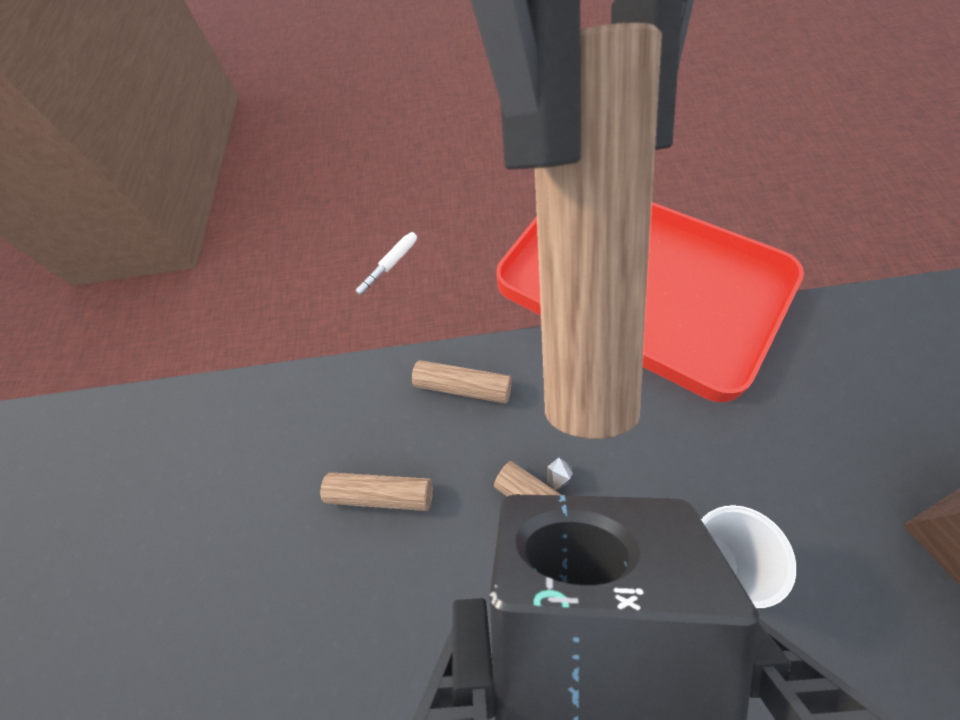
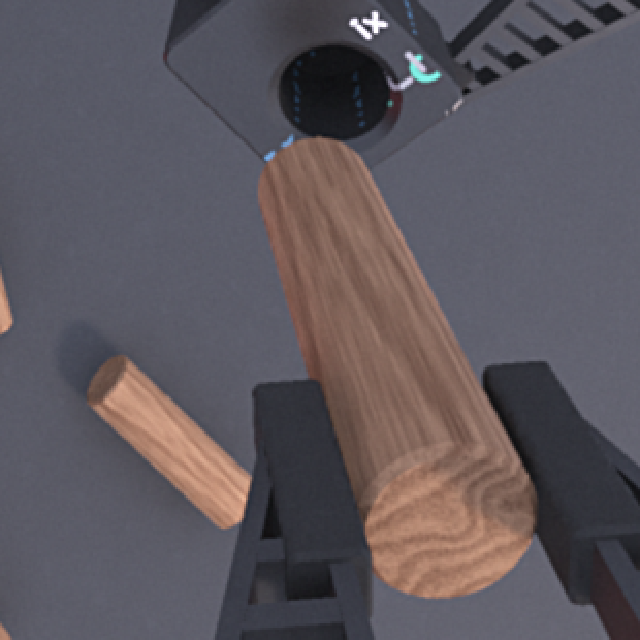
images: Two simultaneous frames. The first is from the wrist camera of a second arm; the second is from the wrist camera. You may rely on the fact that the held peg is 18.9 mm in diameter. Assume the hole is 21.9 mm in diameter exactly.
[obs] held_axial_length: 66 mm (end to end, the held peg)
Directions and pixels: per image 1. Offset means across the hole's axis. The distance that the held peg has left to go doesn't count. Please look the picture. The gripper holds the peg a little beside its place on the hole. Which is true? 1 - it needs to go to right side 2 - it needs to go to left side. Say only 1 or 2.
2

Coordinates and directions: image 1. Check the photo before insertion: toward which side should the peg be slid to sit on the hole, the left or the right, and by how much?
The left, 3 mm

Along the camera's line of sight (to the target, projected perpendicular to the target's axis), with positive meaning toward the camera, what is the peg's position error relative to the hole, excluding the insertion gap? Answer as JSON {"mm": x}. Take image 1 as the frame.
{"mm": -4}

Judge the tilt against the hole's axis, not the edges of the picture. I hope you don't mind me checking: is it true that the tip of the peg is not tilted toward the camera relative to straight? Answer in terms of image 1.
Yes

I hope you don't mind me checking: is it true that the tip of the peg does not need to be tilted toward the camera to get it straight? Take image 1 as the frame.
No
